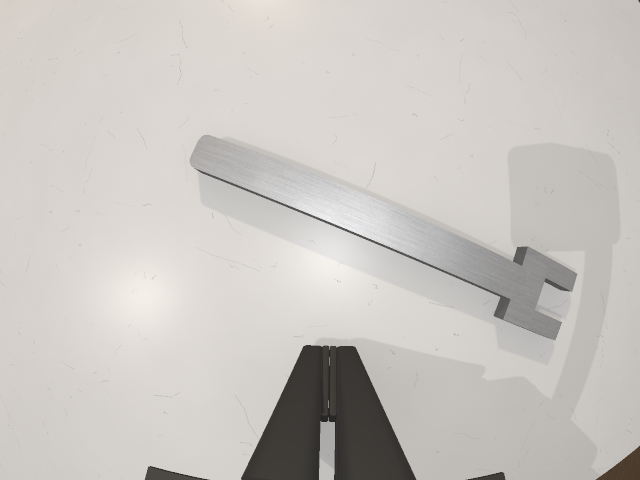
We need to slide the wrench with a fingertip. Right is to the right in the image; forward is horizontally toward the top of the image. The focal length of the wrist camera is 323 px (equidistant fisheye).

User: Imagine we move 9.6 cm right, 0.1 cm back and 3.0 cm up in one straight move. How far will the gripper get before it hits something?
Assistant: All the way

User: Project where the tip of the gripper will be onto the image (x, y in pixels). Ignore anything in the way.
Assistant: (601, 349)

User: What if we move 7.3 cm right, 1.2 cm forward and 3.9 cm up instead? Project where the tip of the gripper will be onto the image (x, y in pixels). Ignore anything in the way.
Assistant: (577, 324)

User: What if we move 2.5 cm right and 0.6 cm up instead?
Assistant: (401, 352)
